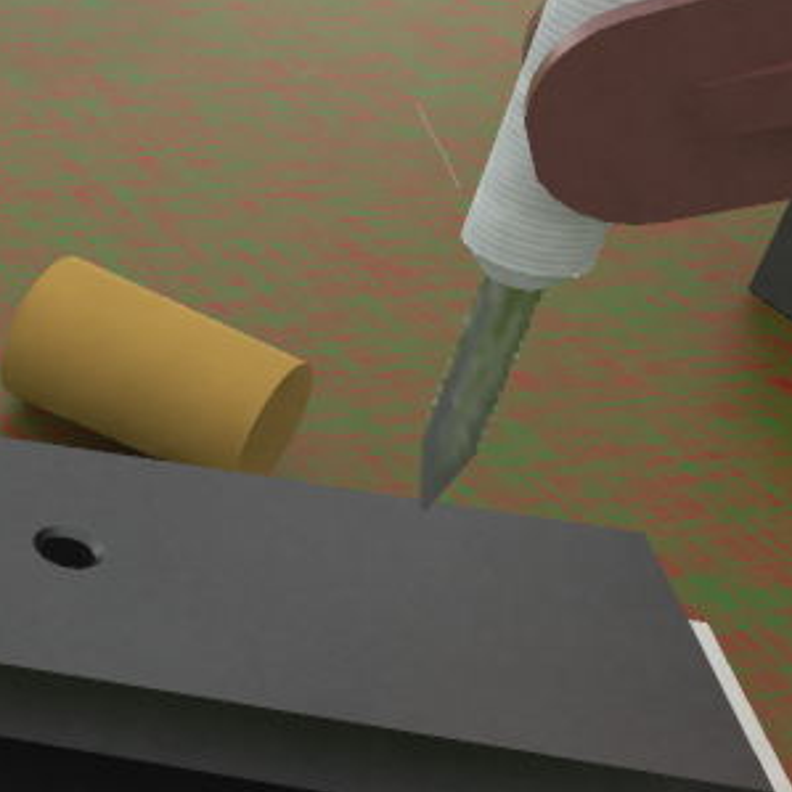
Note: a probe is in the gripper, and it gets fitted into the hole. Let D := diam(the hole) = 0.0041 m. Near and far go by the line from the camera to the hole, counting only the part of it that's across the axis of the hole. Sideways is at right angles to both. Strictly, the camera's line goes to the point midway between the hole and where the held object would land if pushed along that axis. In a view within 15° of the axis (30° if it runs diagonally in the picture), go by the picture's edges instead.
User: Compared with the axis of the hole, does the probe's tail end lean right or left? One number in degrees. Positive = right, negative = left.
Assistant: 0.0
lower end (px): [423, 507]
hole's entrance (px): [68, 547]
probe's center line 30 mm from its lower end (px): [588, 93]
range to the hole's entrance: 13.4 cm
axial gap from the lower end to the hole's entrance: 9 mm
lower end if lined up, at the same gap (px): [95, 443]
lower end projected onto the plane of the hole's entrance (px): [381, 612]
